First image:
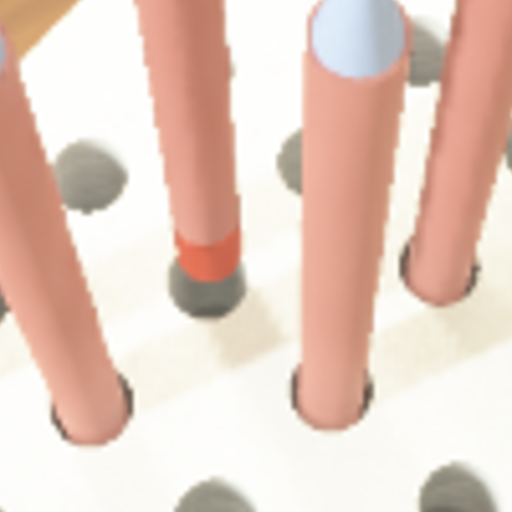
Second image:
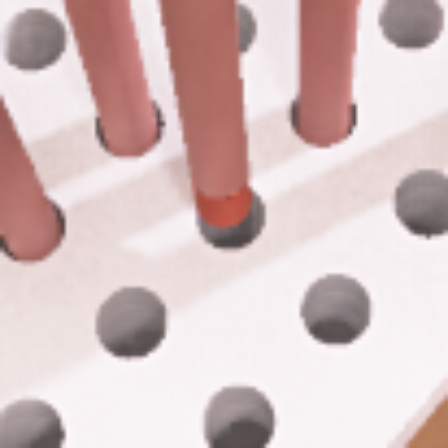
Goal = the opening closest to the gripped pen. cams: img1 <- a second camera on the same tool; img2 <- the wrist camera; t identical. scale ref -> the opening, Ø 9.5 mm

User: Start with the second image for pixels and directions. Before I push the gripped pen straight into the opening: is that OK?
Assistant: Yes. It's lined up and straight, so slide it straight in.
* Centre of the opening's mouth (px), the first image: [207, 279]
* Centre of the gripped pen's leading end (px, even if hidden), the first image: [210, 251]
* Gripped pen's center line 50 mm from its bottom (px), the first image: [190, 89]
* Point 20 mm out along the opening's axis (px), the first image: [200, 227]
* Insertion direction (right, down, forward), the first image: [-0.03, 0.46, 0.89]
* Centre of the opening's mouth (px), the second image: [230, 215]
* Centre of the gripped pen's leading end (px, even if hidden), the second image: [223, 201]
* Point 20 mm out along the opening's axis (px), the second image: [225, 172]
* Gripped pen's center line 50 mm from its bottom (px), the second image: [206, 69]
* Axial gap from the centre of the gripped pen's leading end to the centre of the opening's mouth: 9.1 mm
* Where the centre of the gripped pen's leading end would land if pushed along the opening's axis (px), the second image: [226, 220]
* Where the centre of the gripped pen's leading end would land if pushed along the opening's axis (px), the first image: [212, 274]

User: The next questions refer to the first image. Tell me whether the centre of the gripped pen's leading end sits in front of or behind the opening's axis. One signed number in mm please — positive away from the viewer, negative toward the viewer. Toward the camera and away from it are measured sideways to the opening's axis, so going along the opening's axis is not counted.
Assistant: 0.5

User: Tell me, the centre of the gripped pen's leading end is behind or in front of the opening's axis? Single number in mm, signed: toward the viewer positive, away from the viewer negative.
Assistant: -0.5
